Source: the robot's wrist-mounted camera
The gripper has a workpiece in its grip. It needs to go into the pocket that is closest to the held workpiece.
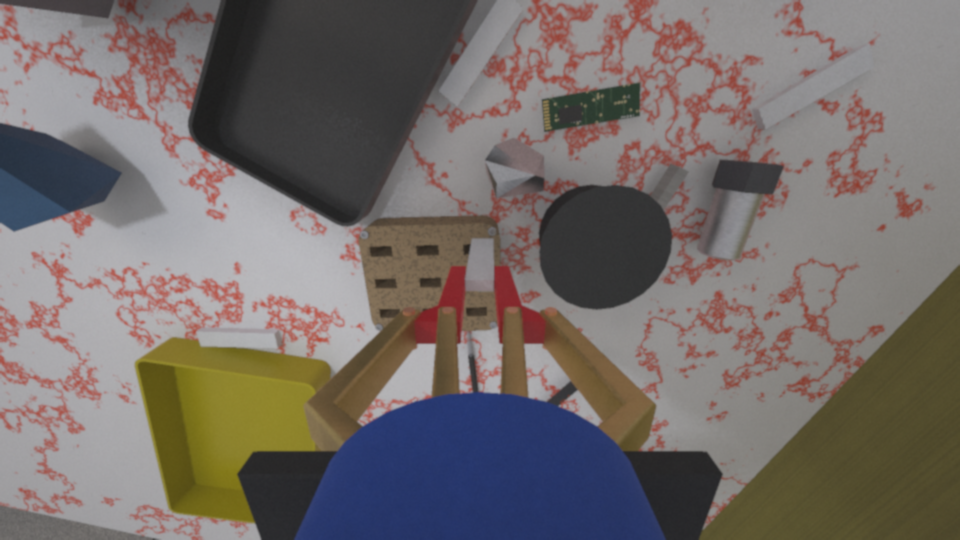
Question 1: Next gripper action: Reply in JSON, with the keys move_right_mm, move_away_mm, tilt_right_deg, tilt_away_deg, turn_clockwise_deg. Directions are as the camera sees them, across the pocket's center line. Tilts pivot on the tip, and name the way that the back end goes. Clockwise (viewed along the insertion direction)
{"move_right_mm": -5.6, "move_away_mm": 5.4, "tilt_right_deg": 1, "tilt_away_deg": -1, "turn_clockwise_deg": -2}
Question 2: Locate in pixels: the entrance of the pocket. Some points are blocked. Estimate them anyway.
(474, 249)
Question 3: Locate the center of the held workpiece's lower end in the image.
(482, 243)
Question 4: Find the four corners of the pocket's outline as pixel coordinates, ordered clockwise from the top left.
(462, 244), (485, 243), (485, 254), (463, 254)
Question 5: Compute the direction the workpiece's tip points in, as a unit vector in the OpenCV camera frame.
[0.03, -0.40, 0.92]
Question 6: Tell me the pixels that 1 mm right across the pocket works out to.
1.4
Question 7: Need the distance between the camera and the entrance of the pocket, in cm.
23.8 cm
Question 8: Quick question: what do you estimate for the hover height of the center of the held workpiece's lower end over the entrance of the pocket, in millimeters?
2
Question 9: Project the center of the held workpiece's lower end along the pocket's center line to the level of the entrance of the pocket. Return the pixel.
(482, 242)
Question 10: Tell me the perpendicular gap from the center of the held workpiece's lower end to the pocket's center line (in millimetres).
8
